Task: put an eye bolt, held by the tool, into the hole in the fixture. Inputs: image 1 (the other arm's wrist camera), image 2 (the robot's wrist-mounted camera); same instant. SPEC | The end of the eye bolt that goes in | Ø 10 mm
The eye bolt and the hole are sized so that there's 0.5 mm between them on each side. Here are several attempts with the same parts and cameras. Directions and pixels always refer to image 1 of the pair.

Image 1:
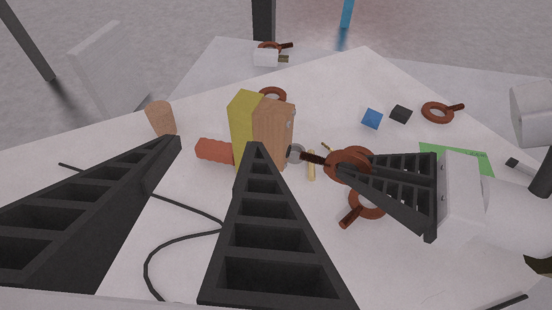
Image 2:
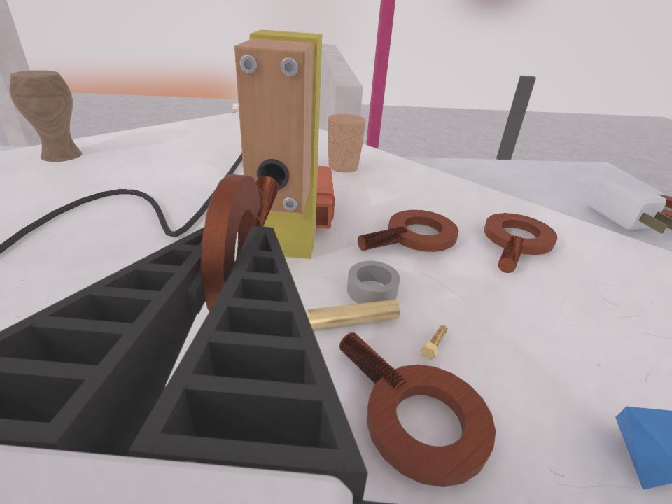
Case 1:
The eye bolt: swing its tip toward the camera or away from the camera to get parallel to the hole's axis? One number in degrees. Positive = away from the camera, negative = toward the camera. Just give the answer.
0
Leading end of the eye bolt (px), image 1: (300, 154)
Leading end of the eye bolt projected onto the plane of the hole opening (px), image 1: (289, 151)
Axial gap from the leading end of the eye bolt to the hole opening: 12 mm

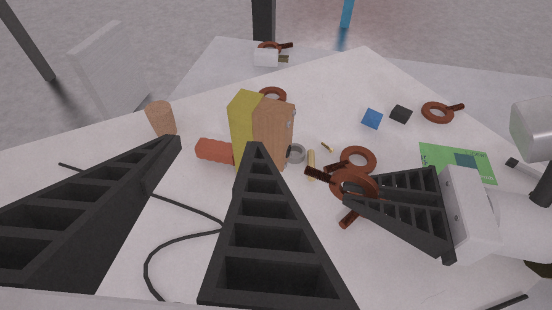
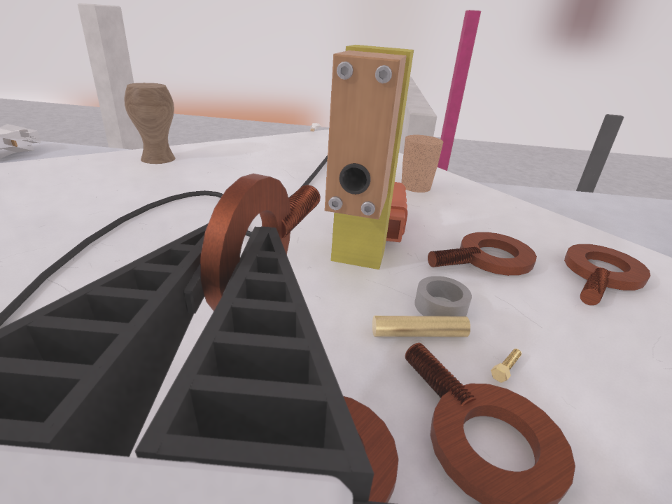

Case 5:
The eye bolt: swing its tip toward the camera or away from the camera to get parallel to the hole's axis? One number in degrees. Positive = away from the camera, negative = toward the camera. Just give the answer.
-3
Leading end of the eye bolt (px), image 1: (305, 169)
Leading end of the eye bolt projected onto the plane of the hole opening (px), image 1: (284, 163)
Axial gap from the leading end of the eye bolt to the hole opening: 21 mm

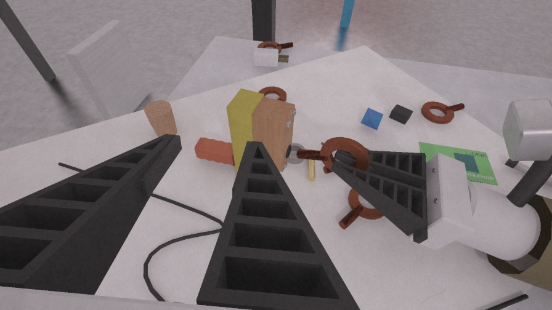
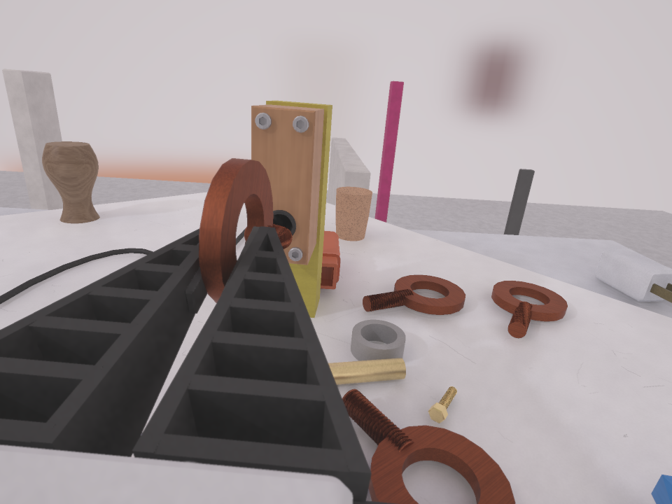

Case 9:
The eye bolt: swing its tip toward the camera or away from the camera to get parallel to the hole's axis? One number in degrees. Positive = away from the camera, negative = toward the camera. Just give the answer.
-18
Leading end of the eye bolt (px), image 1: (298, 153)
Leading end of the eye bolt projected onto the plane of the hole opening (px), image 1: (290, 151)
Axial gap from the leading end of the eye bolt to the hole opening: 9 mm

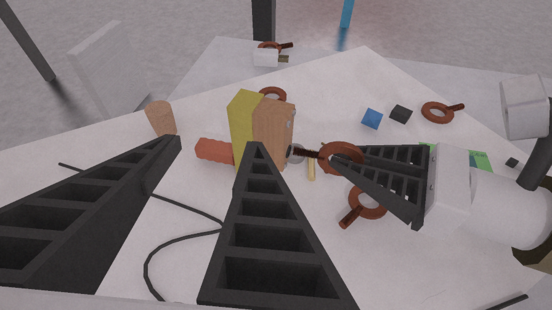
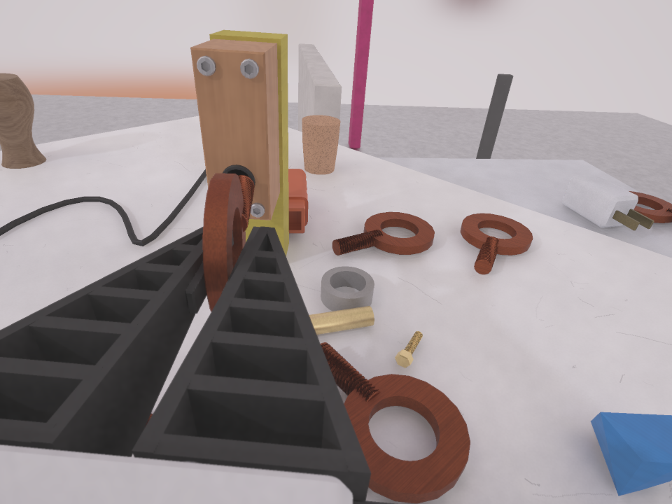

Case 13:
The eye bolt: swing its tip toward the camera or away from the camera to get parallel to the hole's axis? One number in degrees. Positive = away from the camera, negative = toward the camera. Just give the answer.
4
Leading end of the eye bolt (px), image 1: (293, 150)
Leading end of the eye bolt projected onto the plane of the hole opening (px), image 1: (290, 149)
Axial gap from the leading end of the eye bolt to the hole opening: 3 mm
